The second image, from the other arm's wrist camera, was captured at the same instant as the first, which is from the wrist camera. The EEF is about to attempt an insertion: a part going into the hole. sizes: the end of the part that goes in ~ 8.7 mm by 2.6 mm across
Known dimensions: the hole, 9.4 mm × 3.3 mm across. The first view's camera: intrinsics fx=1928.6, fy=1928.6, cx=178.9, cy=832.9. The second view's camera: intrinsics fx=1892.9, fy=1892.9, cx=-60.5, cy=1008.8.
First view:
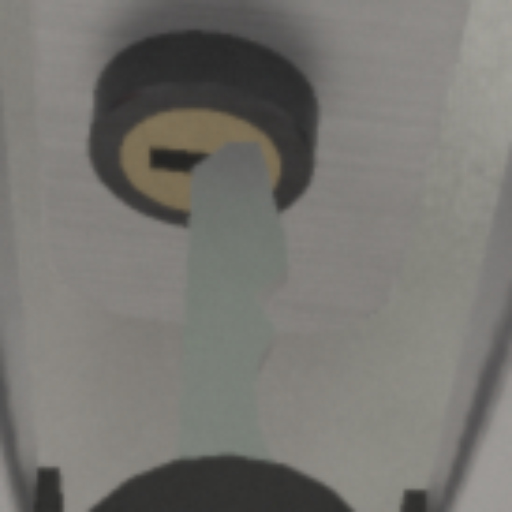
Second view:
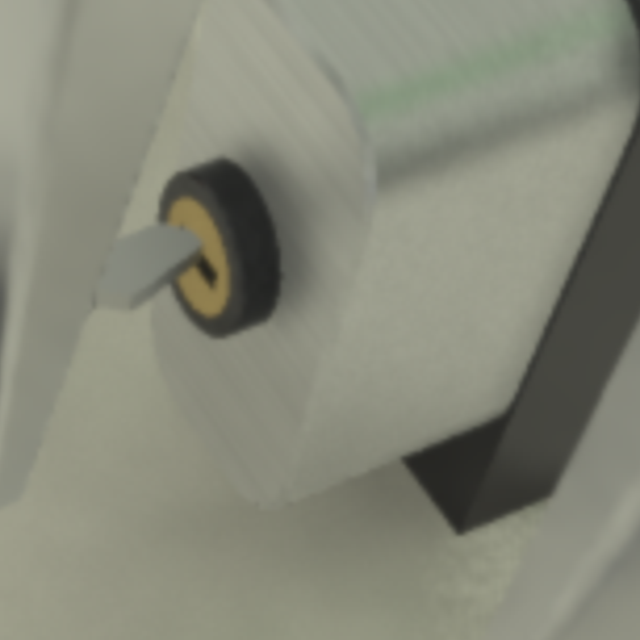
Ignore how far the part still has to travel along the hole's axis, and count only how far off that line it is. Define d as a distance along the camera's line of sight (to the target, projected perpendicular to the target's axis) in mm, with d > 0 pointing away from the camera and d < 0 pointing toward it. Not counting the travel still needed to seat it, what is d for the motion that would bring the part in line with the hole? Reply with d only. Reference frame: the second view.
7.8
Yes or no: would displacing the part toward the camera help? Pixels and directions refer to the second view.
No
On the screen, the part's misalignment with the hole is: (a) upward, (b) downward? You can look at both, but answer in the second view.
(a) upward
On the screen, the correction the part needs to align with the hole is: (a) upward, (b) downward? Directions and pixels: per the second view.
(b) downward
